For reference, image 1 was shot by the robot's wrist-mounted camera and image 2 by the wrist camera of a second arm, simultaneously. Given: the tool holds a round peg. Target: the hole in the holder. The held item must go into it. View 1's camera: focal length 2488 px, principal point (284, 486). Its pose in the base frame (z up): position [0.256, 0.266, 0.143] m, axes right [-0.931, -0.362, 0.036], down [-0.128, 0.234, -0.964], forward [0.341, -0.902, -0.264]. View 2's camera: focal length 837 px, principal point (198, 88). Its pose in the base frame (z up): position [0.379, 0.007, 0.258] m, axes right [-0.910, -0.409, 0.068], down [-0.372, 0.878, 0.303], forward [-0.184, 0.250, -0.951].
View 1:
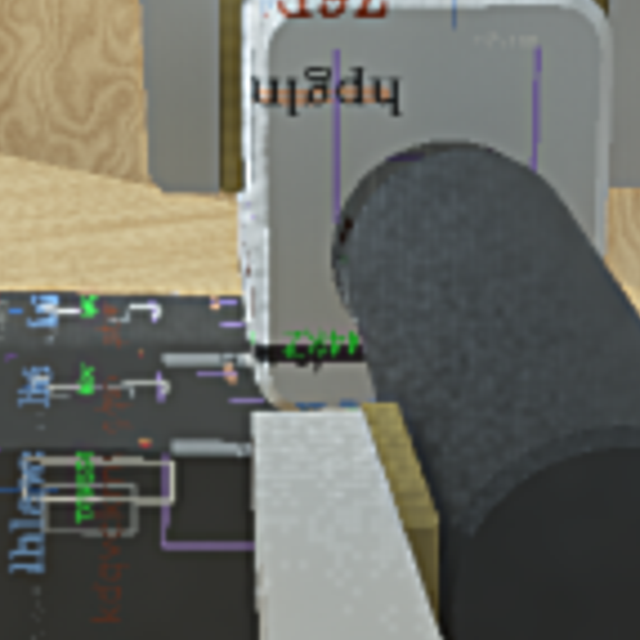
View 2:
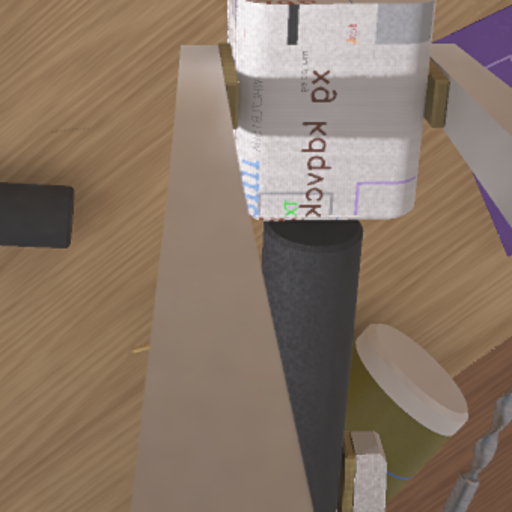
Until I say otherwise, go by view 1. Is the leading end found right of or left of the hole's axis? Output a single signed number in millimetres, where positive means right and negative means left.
-0.1
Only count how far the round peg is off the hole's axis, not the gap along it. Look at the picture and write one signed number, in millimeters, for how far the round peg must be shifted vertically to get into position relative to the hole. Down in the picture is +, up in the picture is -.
+2.1 mm
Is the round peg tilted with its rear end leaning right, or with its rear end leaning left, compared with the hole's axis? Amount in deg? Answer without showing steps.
1° left
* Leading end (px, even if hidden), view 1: (462, 264)
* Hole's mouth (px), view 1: (446, 254)
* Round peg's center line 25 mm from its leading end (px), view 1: (498, 342)
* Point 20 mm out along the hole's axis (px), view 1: (473, 311)
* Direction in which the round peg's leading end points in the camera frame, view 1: [-0.04, -0.32, 0.95]
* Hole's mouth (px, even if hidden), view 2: (315, 163)
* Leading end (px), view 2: (313, 222)
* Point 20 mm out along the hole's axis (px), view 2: (310, 249)
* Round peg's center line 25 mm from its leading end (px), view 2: (306, 324)
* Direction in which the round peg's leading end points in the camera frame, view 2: [0.01, -0.93, -0.36]
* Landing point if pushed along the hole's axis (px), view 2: (316, 168)
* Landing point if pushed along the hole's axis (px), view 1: (445, 231)
